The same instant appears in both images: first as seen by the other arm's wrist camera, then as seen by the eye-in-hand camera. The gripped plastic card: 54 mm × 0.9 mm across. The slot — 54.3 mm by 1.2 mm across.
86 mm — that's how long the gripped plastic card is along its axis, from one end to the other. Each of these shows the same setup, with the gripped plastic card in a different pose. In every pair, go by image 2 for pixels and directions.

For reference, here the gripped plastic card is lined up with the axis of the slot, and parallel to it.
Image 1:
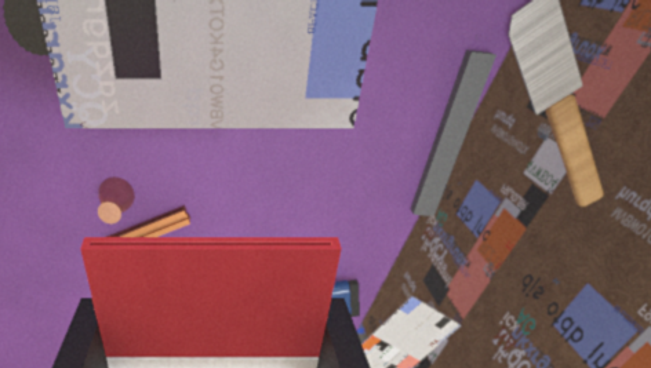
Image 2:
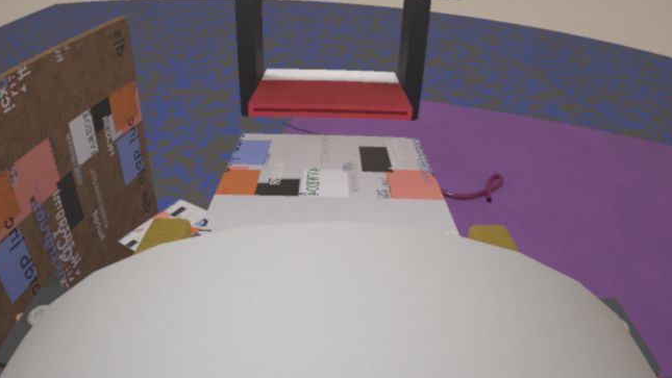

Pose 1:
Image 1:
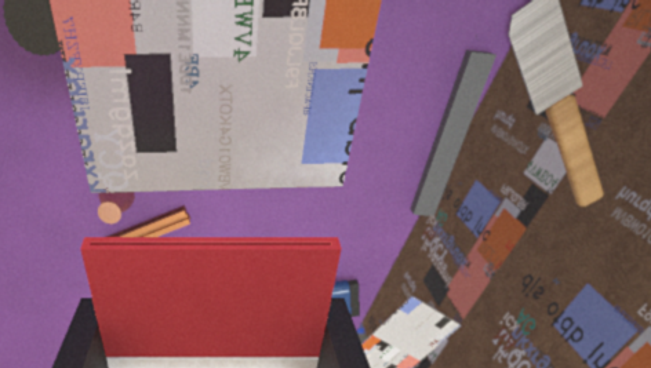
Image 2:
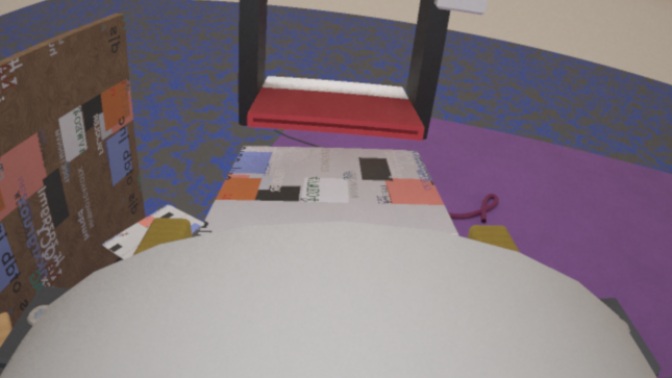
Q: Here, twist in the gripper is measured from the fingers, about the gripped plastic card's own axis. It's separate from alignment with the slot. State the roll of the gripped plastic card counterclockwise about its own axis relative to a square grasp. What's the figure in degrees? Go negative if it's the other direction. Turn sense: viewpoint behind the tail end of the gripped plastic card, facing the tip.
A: 0

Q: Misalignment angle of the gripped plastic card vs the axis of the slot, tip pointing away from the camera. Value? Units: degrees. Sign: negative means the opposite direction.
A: 3

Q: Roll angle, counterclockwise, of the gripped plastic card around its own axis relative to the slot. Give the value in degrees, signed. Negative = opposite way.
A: 3

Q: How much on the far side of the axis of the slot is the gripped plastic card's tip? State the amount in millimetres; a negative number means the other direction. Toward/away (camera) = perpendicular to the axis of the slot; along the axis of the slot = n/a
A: 3.8

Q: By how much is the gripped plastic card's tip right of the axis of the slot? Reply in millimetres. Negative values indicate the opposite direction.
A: -1.9

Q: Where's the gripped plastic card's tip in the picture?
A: (330, 148)

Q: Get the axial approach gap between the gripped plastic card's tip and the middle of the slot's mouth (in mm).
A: 11.3 mm

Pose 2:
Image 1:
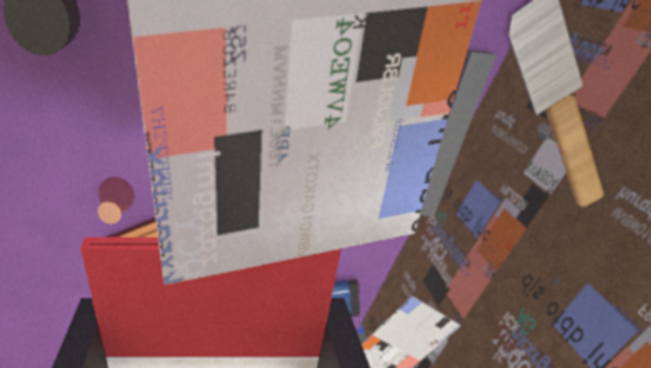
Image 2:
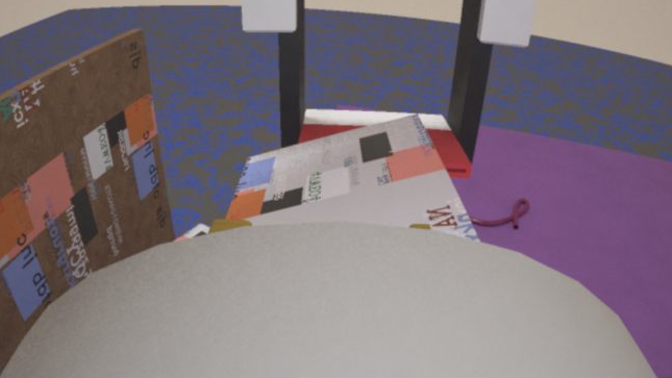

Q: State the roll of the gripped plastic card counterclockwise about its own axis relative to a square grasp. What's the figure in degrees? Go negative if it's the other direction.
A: 17

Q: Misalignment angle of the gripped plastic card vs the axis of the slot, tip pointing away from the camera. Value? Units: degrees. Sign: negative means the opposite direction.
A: -1

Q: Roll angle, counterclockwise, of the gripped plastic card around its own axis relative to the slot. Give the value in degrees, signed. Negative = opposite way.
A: 17

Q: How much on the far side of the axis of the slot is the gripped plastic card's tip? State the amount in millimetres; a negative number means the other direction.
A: -13.5

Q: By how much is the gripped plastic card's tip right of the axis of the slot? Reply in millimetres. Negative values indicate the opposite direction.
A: -15.7

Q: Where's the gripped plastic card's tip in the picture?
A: (331, 136)

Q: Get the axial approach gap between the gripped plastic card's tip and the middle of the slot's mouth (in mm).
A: 4.7 mm

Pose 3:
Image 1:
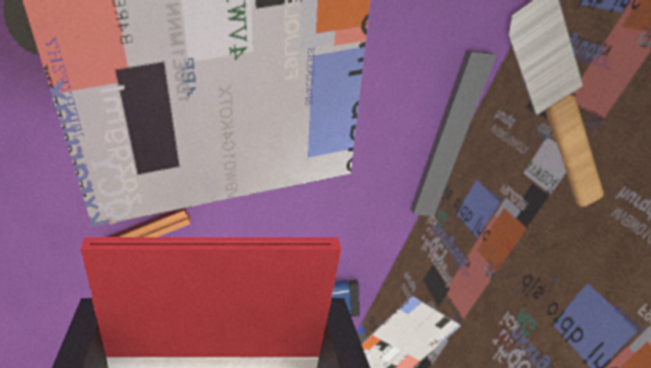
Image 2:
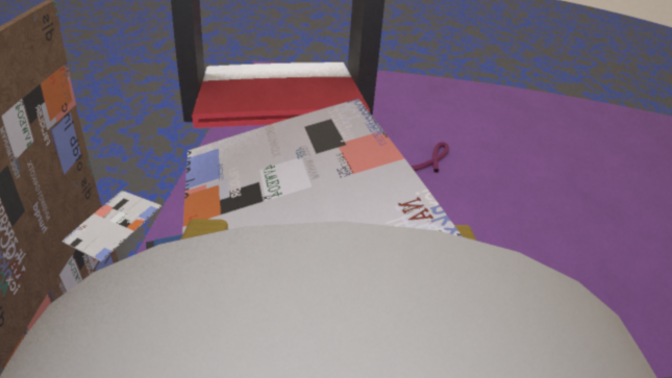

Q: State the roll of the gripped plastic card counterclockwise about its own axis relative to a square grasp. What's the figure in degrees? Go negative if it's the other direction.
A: 14

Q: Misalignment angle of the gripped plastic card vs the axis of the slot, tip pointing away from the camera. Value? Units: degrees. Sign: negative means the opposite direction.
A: 0

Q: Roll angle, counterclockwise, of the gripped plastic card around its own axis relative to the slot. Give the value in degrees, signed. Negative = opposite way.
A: 14

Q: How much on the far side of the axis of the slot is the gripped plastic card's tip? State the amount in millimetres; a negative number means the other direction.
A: -3.1

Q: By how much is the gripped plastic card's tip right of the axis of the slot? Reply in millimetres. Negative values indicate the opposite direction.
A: -2.8

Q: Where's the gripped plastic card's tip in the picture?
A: (273, 124)

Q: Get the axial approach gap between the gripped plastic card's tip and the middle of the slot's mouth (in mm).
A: 12.8 mm

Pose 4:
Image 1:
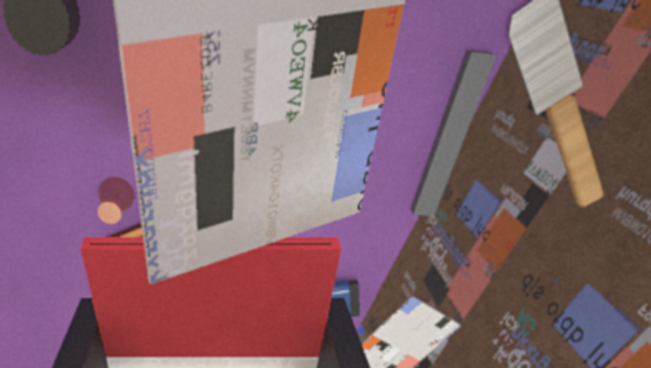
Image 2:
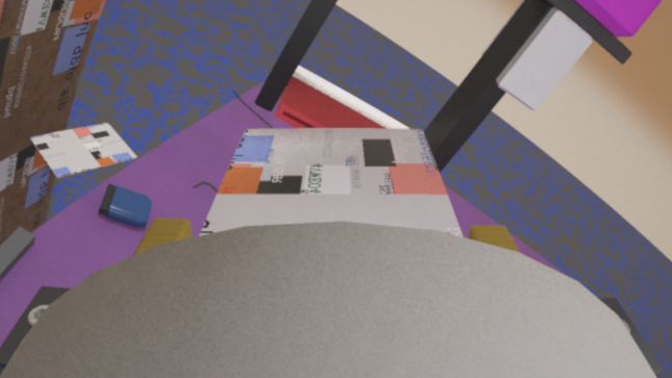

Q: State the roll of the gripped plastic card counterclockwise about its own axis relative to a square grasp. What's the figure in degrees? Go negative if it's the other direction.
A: 2

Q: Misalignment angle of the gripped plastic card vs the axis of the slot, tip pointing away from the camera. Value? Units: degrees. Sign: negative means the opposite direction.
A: -1

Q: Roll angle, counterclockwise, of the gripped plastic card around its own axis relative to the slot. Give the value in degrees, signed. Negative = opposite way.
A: 31

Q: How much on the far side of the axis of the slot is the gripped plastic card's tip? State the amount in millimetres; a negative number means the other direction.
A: -9.5

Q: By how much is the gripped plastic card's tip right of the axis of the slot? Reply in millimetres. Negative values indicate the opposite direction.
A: -7.4

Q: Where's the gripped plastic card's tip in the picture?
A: (333, 129)

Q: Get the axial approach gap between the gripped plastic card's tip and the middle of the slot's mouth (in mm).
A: 2.3 mm
